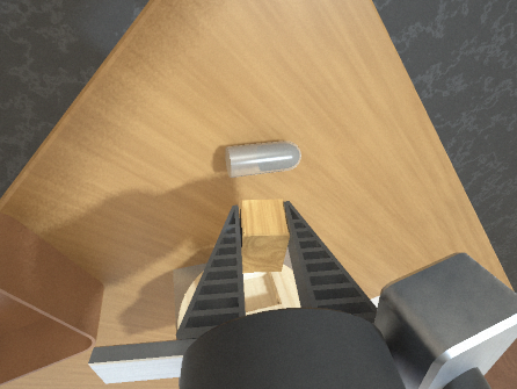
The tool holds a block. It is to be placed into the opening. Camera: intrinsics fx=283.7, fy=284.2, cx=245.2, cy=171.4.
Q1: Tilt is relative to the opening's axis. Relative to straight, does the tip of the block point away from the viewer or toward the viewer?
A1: away

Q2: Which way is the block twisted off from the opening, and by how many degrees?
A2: Clockwise, 10°
